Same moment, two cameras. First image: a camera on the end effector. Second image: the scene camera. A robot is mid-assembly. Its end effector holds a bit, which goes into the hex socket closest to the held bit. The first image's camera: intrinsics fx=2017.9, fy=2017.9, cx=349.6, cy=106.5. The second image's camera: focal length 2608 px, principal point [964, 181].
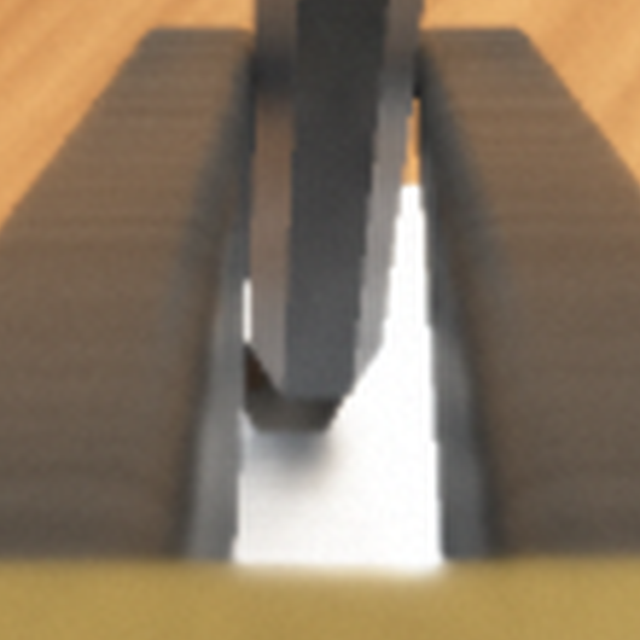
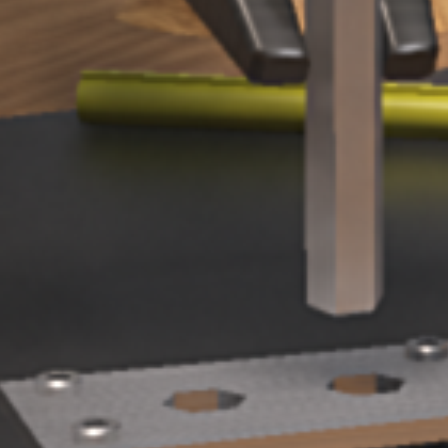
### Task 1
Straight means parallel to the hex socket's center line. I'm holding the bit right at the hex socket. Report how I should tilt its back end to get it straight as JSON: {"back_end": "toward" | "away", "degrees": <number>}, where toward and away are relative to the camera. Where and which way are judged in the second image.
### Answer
{"back_end": "away", "degrees": 7}

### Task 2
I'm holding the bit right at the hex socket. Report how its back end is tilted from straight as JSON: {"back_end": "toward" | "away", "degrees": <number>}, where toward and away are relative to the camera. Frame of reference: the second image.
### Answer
{"back_end": "toward", "degrees": 7}

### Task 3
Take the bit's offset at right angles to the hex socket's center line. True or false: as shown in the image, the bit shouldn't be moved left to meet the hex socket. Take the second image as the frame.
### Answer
True

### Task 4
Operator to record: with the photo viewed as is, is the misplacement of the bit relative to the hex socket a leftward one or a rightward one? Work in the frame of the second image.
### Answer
Leftward

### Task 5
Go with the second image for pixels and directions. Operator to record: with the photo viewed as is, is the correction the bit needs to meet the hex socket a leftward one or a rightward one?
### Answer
Rightward

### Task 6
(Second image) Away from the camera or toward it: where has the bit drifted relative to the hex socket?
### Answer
Away from it

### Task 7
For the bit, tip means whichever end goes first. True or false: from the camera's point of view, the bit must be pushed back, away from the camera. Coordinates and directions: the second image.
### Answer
False
